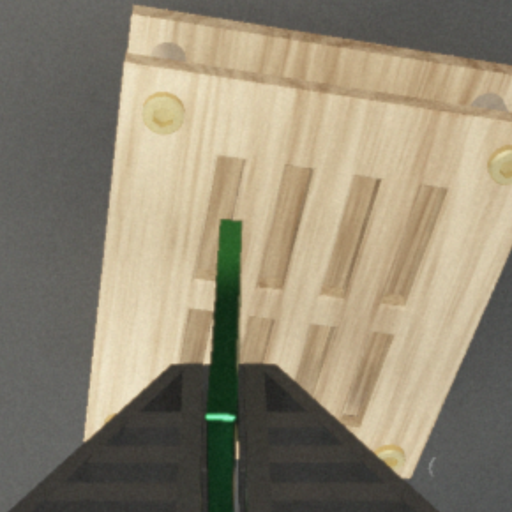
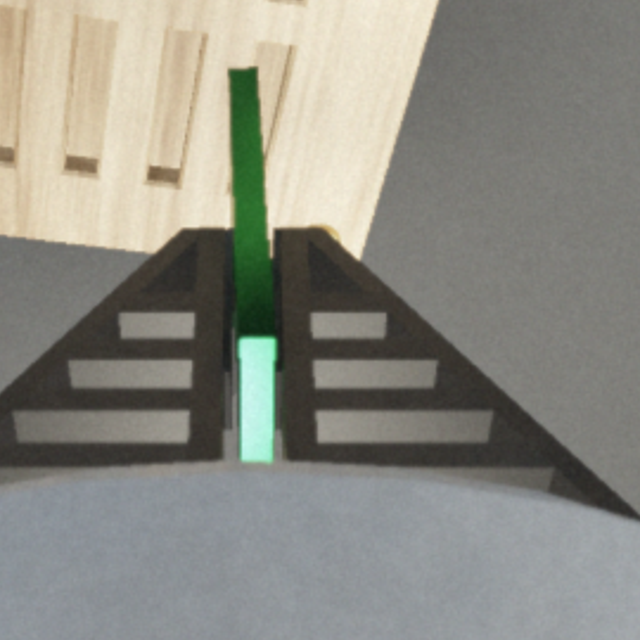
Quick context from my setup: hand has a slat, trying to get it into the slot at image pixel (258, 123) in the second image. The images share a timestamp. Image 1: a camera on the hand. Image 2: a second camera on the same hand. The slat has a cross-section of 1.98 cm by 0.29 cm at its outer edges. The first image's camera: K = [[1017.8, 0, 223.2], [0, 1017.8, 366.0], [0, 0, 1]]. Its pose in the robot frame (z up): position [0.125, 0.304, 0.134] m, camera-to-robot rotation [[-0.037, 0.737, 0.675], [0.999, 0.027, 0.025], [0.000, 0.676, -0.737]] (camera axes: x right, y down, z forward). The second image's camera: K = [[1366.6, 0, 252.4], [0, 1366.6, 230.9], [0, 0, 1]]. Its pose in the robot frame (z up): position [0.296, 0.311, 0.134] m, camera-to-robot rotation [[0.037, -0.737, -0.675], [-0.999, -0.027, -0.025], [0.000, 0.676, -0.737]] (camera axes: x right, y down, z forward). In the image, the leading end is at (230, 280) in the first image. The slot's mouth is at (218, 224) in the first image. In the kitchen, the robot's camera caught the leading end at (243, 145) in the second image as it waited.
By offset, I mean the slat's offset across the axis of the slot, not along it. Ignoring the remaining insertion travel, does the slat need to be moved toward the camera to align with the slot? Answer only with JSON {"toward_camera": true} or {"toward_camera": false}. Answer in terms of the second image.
{"toward_camera": false}
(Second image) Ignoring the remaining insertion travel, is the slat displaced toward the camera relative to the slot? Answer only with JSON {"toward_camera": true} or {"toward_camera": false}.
{"toward_camera": true}
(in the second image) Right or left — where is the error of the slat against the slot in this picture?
Left
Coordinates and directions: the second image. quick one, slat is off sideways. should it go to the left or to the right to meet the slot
to the right
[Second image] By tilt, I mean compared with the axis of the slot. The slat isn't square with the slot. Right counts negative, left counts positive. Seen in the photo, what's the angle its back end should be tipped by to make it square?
2°
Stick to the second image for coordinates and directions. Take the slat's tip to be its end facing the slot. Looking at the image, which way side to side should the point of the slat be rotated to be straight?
Right
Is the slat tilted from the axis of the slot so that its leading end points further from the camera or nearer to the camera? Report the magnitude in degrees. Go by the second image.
0°
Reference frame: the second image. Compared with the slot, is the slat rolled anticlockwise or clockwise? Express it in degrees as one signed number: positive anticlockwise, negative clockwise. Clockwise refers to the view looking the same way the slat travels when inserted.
9
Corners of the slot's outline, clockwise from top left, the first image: (217, 157), (245, 161), (220, 284), (194, 280)
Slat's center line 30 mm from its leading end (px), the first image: (222, 443)
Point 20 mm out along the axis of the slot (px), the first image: (218, 317)
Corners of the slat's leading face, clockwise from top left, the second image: (227, 66), (257, 65), (257, 217), (230, 217)
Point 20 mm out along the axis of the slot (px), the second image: (259, 251)
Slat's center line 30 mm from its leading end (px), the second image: (254, 367)
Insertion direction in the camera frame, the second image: [0.00, -0.68, 0.74]
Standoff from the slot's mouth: 8 mm
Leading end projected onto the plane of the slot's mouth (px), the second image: (243, 97)
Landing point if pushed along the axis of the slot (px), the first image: (230, 244)
